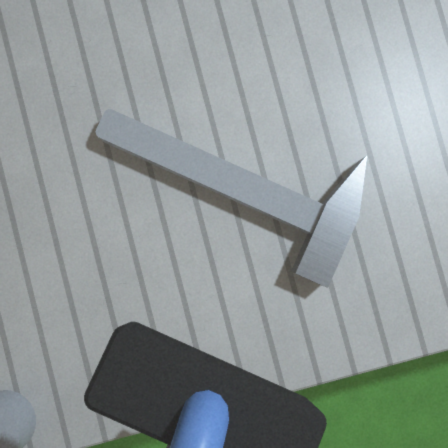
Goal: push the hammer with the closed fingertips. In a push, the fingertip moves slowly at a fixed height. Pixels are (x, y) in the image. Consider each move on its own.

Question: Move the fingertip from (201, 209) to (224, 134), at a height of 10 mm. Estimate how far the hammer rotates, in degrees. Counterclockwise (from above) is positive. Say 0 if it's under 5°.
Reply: -28

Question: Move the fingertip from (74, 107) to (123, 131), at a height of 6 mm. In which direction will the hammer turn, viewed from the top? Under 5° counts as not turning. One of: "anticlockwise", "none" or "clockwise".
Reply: none

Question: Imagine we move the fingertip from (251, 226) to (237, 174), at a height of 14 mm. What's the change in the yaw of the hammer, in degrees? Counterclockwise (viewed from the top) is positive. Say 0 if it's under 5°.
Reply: -18

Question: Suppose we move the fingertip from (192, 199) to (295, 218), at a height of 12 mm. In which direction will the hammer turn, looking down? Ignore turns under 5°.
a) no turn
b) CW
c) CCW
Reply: b

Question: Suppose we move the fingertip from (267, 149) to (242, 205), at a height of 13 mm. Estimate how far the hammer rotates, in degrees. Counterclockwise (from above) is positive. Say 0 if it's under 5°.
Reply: 29

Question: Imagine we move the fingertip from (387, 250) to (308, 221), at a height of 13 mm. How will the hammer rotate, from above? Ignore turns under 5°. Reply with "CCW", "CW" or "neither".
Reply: neither

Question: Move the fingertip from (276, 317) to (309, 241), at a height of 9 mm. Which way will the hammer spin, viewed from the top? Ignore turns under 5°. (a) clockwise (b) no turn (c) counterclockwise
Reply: b
